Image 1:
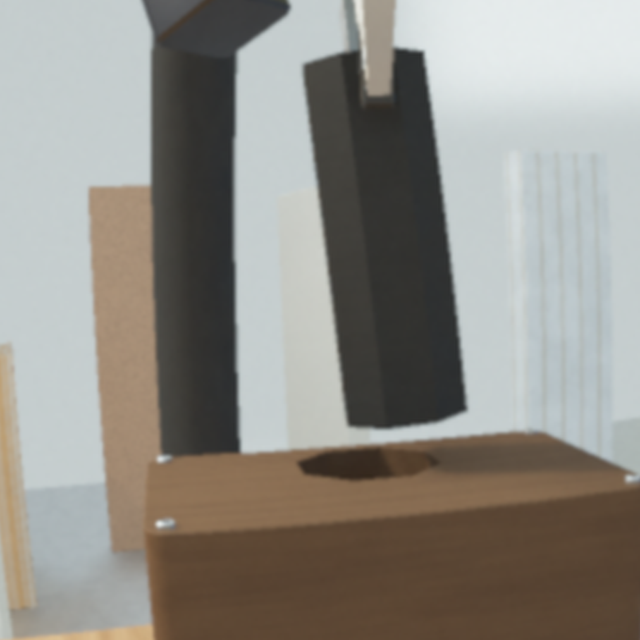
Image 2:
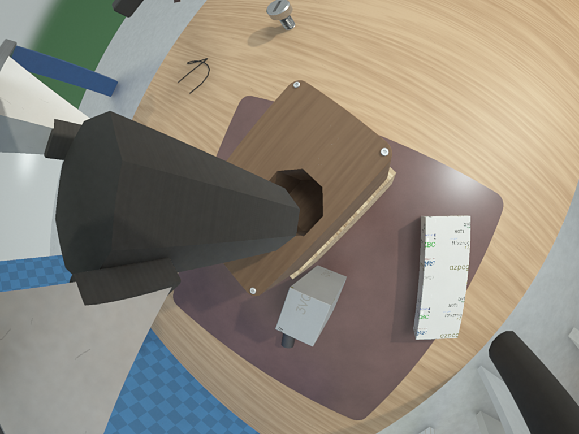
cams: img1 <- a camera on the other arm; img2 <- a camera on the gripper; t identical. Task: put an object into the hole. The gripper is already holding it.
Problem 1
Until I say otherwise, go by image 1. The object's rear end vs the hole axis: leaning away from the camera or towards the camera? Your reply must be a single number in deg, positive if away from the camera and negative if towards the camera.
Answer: -1
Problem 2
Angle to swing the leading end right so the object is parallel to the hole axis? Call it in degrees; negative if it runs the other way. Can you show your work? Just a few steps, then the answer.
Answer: Leading end at [405, 414]
50 mm back along its center line: [385, 245]
If it were straight, that would be at [399, 244]
The difference has a component of 14.2 px left
At about 3.45 px/mm, that's 14.2 / 3.45 = 4.1 mm
Its rear end leans asin(4.1 / 50) = 5° that way, so its leading end points right
Answer: -5
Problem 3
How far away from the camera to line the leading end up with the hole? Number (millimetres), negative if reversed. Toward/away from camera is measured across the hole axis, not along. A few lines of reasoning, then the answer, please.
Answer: Image 1: leading end at [405, 414], hole at [367, 462]
Image 2: leading end at [268, 217], hole at [290, 202]
Let g be the gap along the axis, d the offset away from image 1's camera, and s the offset to the right in image 1
s ≈ 11.5 mm
In image 1 it looks 13.7 mm out along the axis: 0.97 g + 0.23 d = 13.7
In image 2 it looks 9.7 mm across the axis (down is positive): 0.78 d + 0.63 s = 9.7
Solving: g = 13.4 mm, d = 3.1 mm
Answer: -3.1
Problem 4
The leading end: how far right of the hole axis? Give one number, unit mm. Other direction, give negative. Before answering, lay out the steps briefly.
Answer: Leading end at [405, 414], hole at [367, 462]
Gap along the axis ≈ 13.4 mm
Pushed straight in, it lands at [406, 459]
Its miss has a component of 38.9 px right
Scale that way ≈ 3.38 px/mm
Offset = 38.9 / 3.38 = 11.5 mm
Answer: +11.5
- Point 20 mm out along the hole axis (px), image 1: [365, 395]
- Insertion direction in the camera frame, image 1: [0.04, 1.00, 0.07]
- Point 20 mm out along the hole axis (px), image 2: [276, 201]
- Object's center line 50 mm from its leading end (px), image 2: [217, 212]
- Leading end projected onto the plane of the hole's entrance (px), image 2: [278, 217]
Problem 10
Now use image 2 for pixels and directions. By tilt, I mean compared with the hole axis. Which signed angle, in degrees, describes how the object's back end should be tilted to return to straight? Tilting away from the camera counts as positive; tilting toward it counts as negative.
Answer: +3°
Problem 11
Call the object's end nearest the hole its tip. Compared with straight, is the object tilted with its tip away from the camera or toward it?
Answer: It's tilted with its tip away from the camera.
